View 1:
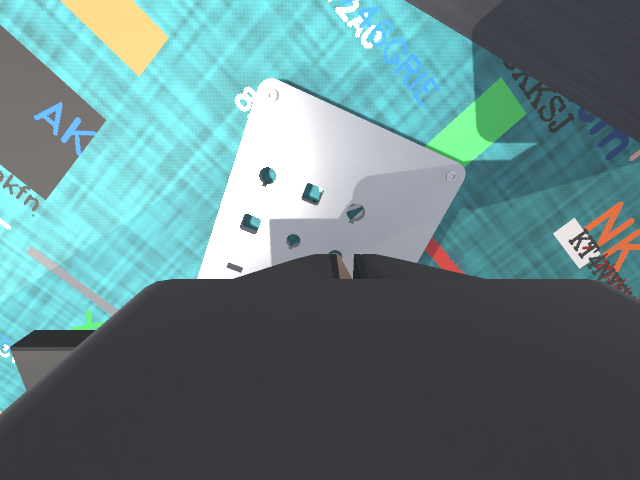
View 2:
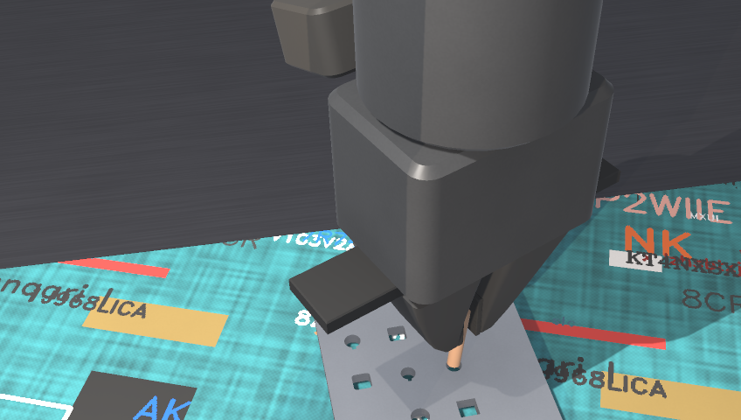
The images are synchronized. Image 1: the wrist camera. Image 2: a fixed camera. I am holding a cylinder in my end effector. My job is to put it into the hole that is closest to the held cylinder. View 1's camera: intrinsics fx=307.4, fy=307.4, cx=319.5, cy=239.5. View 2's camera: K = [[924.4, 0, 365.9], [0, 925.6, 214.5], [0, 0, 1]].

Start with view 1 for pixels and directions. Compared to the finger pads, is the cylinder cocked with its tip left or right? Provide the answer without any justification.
left
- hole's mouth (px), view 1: (334, 257)
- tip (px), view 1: (334, 258)
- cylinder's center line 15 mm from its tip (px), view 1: (341, 273)
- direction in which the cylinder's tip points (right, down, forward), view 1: [-0.13, -0.32, 0.94]
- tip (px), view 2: (453, 362)
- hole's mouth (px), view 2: (453, 365)
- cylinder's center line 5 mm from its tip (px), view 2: (455, 354)
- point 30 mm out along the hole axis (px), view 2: (456, 315)
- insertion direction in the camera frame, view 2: [0.03, 0.74, 0.68]
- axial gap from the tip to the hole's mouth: 2 mm
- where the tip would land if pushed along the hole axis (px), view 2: (453, 365)
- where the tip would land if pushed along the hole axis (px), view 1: (334, 257)

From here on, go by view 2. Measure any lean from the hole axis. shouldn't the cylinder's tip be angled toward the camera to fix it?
no

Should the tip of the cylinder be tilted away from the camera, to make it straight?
Yes
